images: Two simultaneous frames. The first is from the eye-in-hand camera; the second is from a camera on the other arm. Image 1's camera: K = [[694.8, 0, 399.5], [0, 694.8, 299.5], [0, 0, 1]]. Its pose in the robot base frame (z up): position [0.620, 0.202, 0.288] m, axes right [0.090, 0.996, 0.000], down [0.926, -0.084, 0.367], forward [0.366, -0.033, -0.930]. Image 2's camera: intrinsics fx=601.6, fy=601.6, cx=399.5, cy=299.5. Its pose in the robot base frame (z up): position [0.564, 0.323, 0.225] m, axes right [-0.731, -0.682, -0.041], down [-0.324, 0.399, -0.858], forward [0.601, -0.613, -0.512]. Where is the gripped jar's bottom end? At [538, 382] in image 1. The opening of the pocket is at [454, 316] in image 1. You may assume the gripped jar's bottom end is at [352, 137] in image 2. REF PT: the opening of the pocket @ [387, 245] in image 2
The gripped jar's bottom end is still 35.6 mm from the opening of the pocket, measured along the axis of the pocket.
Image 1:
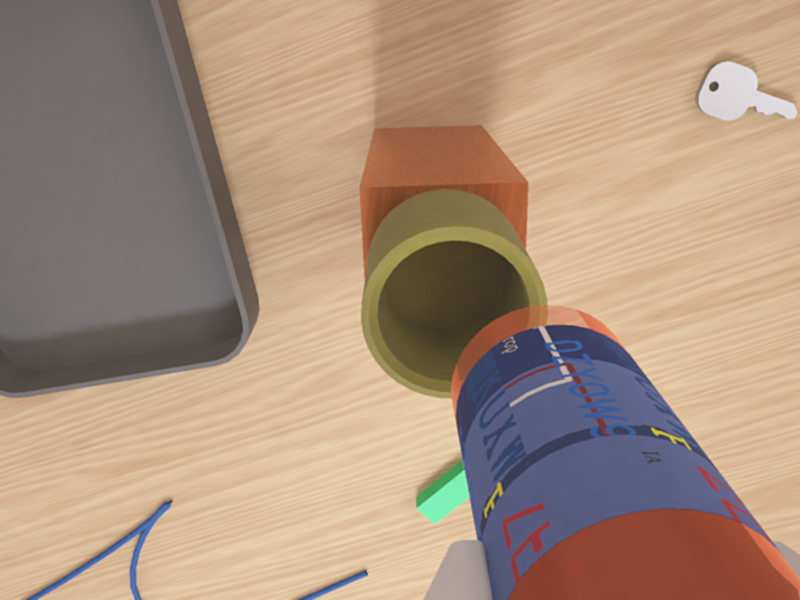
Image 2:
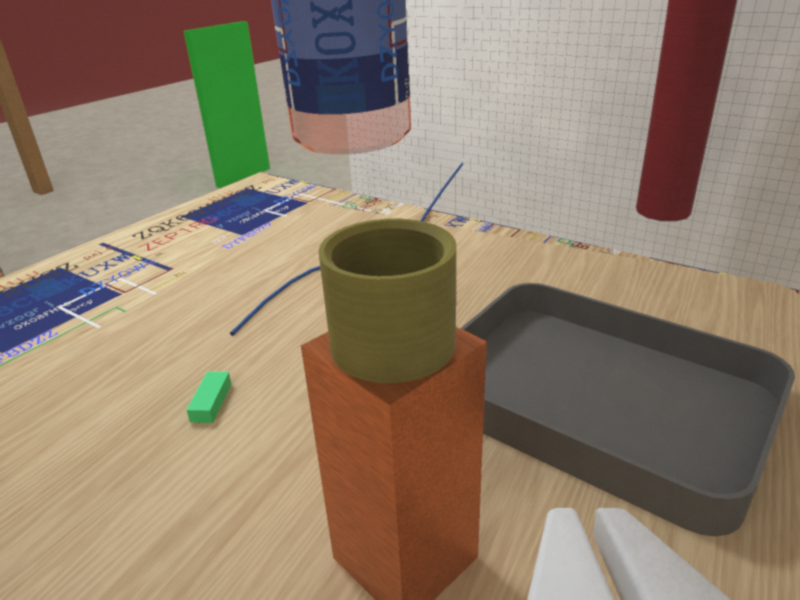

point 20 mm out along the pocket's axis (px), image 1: [461, 356]
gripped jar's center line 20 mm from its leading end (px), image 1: [566, 447]
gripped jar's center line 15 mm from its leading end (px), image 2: [346, 76]
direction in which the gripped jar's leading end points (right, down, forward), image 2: [0.06, 0.85, 0.53]
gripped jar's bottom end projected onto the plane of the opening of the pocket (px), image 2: [362, 261]
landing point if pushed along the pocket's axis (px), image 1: [508, 305]
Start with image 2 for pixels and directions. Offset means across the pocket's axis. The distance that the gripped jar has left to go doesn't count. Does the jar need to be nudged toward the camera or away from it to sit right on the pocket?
Away from it
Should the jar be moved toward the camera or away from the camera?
away from the camera
